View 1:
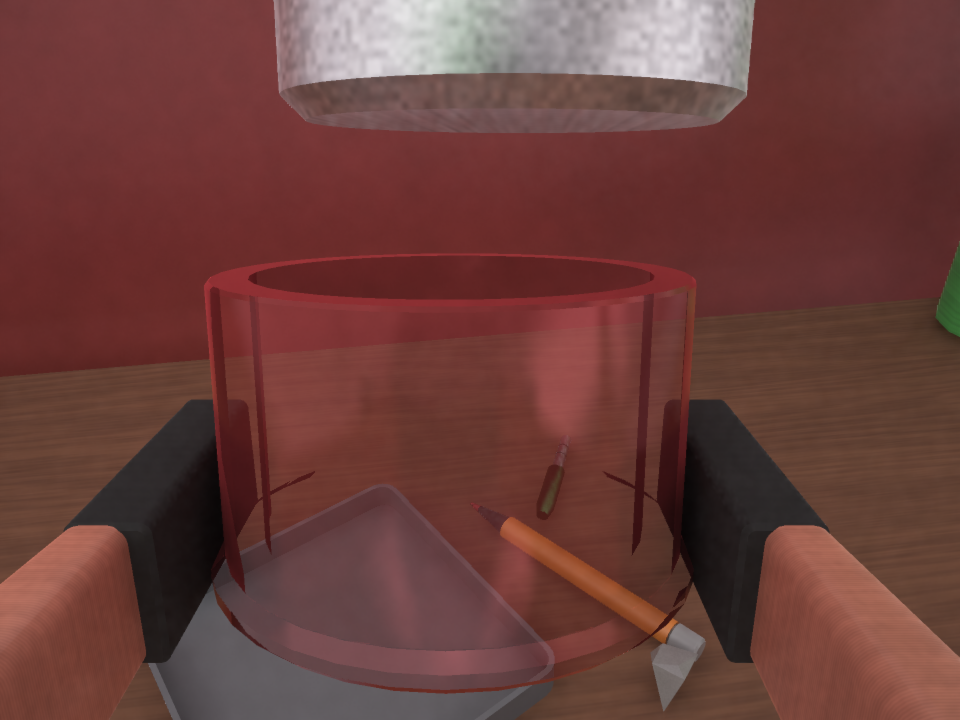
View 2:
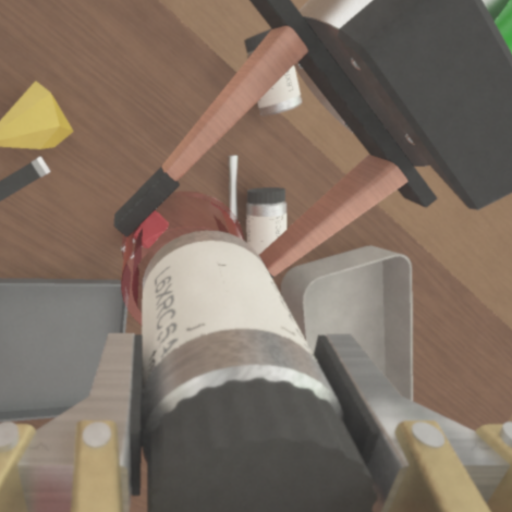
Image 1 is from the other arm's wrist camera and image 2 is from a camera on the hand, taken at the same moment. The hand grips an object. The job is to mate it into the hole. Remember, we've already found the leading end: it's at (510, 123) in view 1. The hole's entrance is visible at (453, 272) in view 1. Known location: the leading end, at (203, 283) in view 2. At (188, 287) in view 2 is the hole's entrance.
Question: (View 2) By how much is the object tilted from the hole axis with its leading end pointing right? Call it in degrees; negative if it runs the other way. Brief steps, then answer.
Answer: Leading end at (203, 283)
50 mm back along its center line: (233, 404)
If it were straight, that would be at (229, 408)
The difference has a component of 4.4 px right
At about 4.59 px/mm, that's 4.4 / 4.59 = 1.0 mm
Its back end leans asin(1.0 / 50) = 1° that way, so its leading end points left
Final answer: -1

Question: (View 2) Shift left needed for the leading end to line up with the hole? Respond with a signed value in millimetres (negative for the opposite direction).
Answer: 5.4

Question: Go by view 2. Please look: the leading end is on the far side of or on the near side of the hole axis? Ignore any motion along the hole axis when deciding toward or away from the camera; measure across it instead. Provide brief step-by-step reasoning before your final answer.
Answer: View 2: leading end at (203, 283), hole at (188, 287)
View 1: leading end at (510, 123), hole at (453, 272)
Let g be the gap along the axis, d the offset away from view 2's camera, and s the offset to the right in view 2
s ≈ 5.4 mm
In view 2 it looks -0.7 mm out along the axis: 0.56 g + 0.83 d - 0.03 s = -0.7
In view 1 it looks 13.2 mm out along the axis: 0.99 g + 0.06 d - 0.08 s = 13.2
Solving: g = 14.4 mm, d = -10.4 mm
Final answer: Near side

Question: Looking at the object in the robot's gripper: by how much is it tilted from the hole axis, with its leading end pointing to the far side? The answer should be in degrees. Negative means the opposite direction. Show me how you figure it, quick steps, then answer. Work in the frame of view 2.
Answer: If it were straight, the object would be seen about 34° from end-on
It's seen about 33° from end-on
Its back end leans 34 - 33 = 1° to the near side, so its leading end points to the far side
Final answer: 1
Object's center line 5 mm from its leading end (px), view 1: (511, 64)
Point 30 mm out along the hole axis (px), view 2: (196, 342)
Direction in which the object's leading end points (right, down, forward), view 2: [-0.02, -0.43, 0.90]
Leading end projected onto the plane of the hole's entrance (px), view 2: (198, 261)
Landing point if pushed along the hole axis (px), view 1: (508, 283)
